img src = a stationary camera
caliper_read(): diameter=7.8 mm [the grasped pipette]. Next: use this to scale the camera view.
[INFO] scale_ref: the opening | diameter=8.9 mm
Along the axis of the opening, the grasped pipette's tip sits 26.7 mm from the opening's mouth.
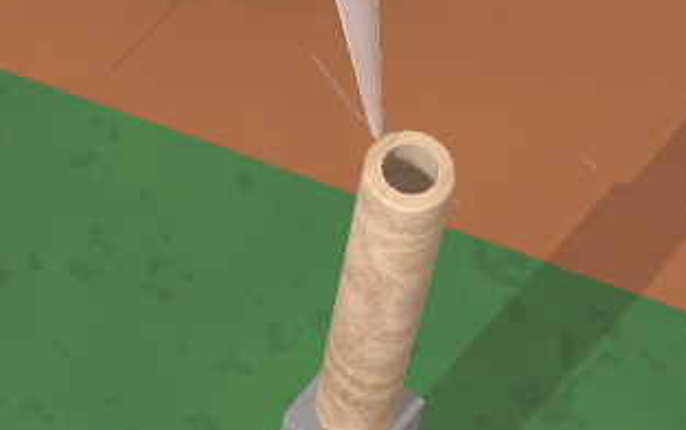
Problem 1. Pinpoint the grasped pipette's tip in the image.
(377, 134)
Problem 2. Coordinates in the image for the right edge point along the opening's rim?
(438, 175)
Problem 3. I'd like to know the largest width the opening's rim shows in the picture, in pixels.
58 px
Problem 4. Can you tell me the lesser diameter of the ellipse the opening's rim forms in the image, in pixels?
49 px
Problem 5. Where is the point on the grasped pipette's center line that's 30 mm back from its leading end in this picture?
(359, 14)
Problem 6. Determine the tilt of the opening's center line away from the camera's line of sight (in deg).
30 degrees
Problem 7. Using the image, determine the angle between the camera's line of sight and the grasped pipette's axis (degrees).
34 degrees
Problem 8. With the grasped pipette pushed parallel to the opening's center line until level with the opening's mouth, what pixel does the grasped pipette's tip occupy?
(359, 220)
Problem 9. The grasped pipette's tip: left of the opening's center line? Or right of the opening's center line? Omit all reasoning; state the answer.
Left
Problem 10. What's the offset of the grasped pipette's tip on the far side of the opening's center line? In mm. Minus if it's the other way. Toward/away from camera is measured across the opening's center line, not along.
-11
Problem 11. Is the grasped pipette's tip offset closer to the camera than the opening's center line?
Yes
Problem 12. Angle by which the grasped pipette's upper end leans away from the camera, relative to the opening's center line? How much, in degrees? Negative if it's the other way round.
2
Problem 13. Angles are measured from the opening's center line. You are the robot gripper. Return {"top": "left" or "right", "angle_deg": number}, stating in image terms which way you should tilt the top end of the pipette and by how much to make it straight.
{"top": "right", "angle_deg": 11}
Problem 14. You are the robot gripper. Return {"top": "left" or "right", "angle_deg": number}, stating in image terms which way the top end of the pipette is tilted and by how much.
{"top": "left", "angle_deg": 11}
